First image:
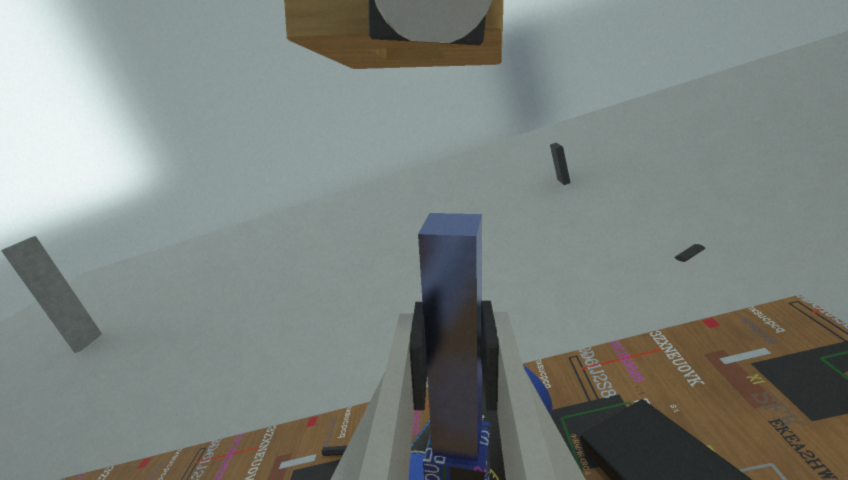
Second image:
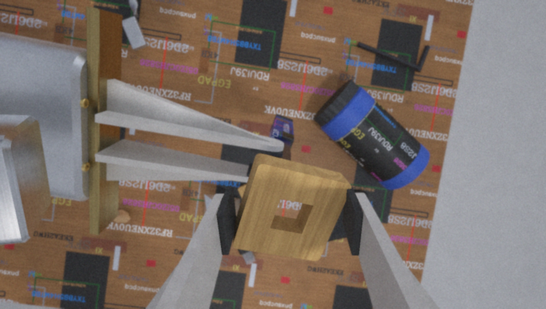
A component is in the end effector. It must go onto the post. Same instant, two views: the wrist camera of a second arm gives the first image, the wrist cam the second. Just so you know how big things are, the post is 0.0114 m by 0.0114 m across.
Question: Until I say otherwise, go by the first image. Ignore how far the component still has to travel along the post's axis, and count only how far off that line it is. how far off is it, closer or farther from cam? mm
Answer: farther, 4 mm
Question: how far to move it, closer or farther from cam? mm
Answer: closer, 4 mm
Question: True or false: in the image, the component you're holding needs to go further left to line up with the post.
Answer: False
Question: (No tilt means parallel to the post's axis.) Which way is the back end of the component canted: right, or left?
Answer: It's canted right.
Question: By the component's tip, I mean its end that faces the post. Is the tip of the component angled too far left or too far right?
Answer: Too far left
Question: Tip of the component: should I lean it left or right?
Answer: Right.
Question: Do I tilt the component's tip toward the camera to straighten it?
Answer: No.
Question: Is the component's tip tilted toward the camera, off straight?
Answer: Yes.
